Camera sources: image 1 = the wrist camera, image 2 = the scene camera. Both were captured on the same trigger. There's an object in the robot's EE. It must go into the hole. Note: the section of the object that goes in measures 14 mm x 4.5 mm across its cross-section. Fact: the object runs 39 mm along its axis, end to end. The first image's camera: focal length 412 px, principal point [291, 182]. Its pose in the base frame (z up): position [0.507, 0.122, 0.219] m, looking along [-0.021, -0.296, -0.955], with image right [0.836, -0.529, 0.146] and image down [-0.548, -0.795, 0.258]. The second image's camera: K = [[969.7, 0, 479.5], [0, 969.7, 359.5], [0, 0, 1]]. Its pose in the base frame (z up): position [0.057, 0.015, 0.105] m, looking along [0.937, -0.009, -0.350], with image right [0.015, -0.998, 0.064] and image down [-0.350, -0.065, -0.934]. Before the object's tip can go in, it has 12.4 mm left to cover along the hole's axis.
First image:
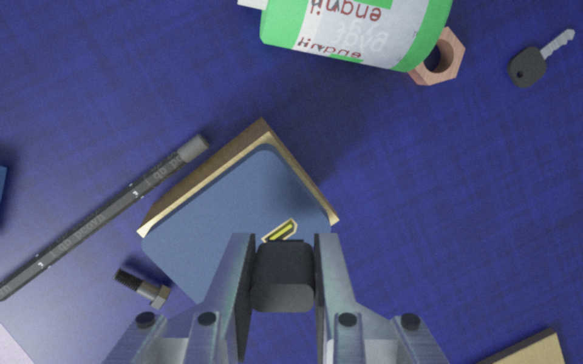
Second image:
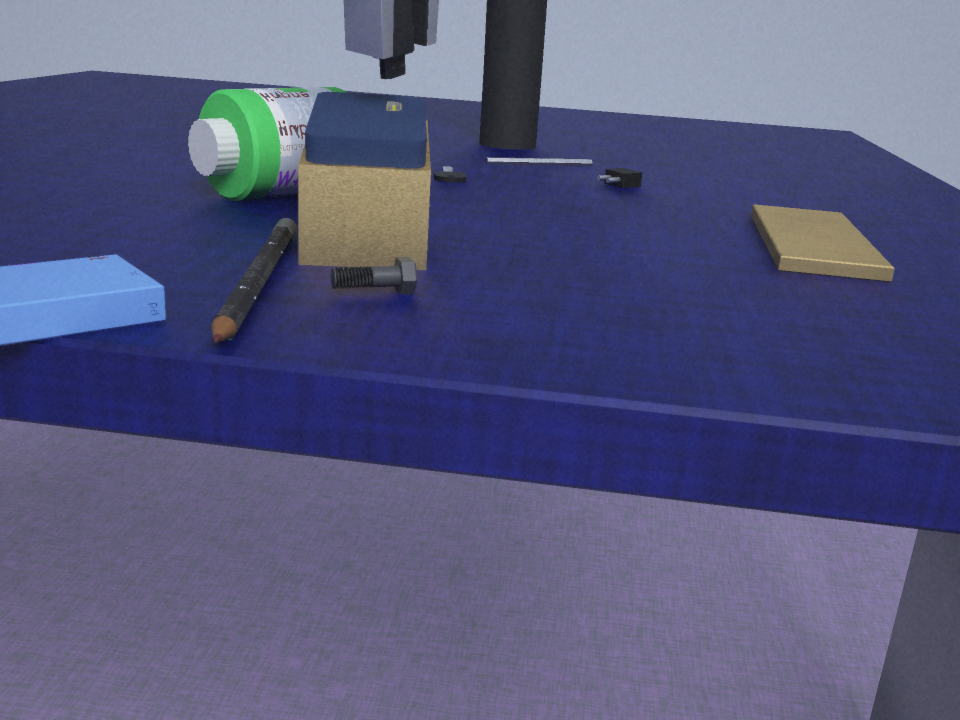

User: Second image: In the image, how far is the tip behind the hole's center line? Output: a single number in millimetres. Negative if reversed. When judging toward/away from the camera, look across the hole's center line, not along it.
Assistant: 2.6
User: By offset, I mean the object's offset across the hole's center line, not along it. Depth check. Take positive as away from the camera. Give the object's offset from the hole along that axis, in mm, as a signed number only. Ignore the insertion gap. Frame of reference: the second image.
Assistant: +2.6
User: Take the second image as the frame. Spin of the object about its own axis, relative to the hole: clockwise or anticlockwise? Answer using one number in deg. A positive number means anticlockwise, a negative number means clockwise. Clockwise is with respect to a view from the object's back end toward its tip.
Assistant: -37
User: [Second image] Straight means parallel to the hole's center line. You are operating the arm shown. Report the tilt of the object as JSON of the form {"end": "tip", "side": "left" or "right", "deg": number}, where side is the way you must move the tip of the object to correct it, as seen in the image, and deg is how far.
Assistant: {"end": "tip", "side": "left", "deg": 5}
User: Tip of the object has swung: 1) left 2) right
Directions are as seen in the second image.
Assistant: 2
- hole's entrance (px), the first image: [280, 233]
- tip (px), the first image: [286, 244]
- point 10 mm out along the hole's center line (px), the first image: [281, 245]
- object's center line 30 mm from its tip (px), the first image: [283, 283]
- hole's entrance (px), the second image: [394, 106]
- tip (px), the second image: [394, 76]
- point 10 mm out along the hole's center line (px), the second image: [394, 83]
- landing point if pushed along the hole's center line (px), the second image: [393, 104]
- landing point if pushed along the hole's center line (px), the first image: [285, 230]
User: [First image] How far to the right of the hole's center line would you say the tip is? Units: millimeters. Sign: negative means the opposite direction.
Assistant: 2.0
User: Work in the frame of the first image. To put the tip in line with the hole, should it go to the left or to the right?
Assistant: left
